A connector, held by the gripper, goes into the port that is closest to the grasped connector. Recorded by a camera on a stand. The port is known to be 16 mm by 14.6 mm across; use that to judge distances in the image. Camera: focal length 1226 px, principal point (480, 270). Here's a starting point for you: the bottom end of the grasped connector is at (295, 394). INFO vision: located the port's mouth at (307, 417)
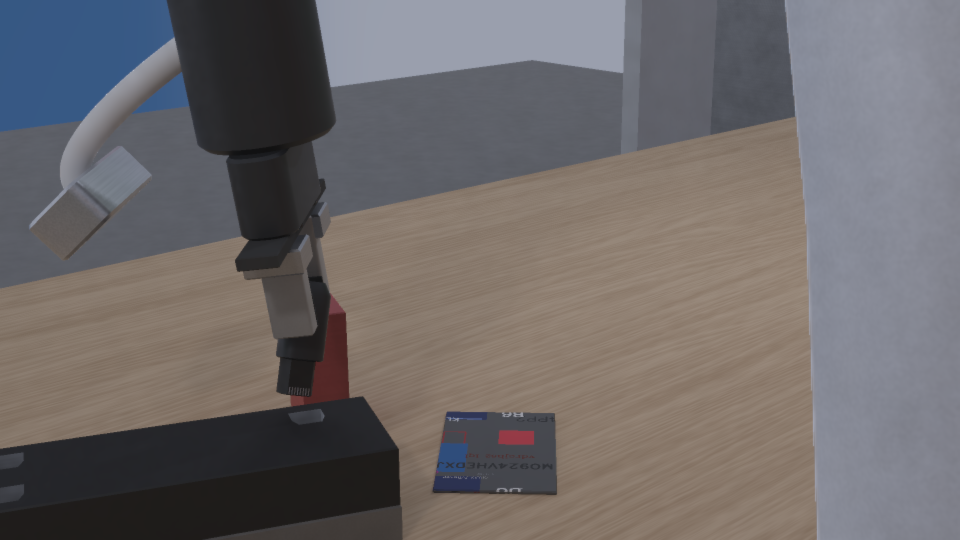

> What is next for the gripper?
Swing the connector's upper end 10.0° left and 19.1° towards the camera, pivoting on its tip. Move the connector 5 mm right and 4 mm towards the camera. Then push it straight in.
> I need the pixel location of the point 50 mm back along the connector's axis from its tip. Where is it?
(307, 291)
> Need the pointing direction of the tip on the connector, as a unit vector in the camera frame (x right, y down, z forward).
[-0.11, 0.99, -0.05]
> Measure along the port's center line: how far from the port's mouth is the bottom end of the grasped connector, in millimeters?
10 mm
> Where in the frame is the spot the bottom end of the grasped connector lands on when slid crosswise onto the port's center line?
(306, 397)
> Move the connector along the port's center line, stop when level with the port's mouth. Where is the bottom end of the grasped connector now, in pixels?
(296, 414)
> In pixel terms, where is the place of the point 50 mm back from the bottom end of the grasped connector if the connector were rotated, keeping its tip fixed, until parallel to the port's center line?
(289, 296)
